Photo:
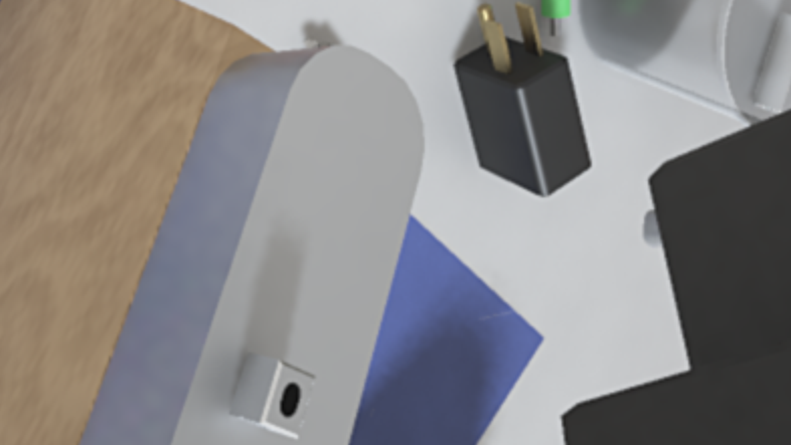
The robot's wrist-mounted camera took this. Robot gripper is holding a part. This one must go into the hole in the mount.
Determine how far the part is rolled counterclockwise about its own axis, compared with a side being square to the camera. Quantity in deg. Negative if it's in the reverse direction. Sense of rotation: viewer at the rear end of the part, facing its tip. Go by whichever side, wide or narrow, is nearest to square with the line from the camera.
-15

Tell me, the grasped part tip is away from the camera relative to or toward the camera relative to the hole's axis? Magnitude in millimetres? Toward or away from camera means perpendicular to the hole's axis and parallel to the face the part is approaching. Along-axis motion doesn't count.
Away, 6.8 mm

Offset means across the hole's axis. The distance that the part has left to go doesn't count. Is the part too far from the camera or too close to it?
Too far from the camera, by 6.8 mm.

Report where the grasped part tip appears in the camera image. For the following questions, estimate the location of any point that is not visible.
(650, 228)

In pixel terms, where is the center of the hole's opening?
(290, 399)

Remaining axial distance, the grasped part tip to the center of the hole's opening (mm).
47.9 mm

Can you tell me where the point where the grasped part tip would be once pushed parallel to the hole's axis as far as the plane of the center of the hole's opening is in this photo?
(353, 206)
